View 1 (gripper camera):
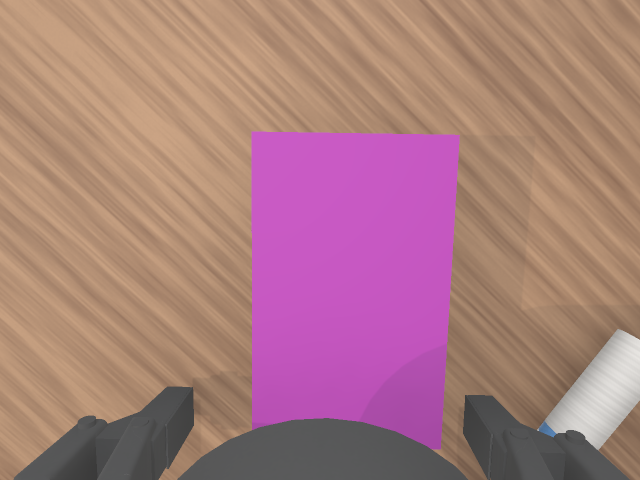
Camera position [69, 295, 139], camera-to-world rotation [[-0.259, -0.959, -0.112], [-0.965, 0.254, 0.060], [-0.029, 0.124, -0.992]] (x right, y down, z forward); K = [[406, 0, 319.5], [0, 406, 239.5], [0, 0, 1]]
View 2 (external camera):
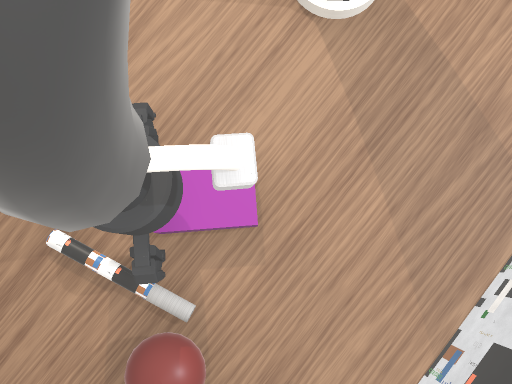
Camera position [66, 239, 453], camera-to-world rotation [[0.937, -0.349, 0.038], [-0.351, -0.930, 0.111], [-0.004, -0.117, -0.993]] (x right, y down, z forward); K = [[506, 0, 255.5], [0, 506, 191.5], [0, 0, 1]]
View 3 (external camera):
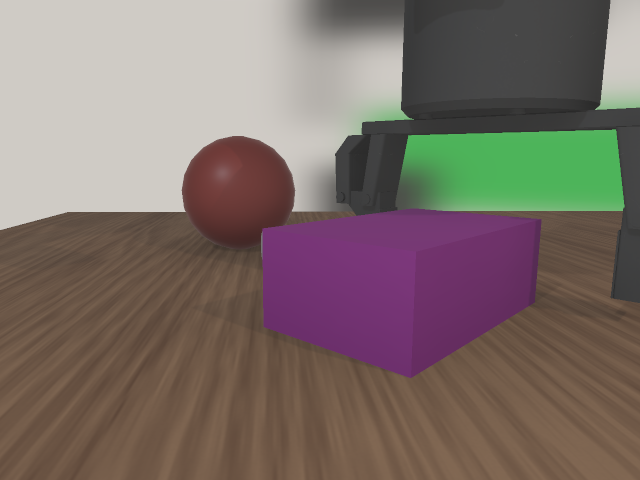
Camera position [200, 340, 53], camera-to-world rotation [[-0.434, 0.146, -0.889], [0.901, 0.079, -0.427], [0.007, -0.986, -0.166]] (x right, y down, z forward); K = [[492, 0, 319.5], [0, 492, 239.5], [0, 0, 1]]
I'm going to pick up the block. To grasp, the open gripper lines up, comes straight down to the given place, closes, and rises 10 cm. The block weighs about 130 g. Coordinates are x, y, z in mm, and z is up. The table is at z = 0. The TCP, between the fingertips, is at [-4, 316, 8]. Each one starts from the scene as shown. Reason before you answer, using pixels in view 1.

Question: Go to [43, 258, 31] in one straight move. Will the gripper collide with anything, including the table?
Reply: Path of the gripper's tip: [327, 410] to [493, 246]
Height above the table: 8 mm to 31 mm
After 46 mm, a finger hits the block at [252, 357].
Answer: Yes.

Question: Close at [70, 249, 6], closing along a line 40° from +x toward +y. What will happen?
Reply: Open fingertips: [350, 61] and [586, 229]
Their height above the table: 6 mm
Way in: clear.
The fingers overlap it by 26 mm from their tips.
They only catch its edge, so the first finger pushes it aside.
Answer: A finger catches its edge, and pushes it aside.

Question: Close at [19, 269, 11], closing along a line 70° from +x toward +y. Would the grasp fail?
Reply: Open fingertips: [304, 305] and [594, 330]
Their height above the table: 11 mm
Way in: a finger hits the block at [297, 349].
Answer: Yes
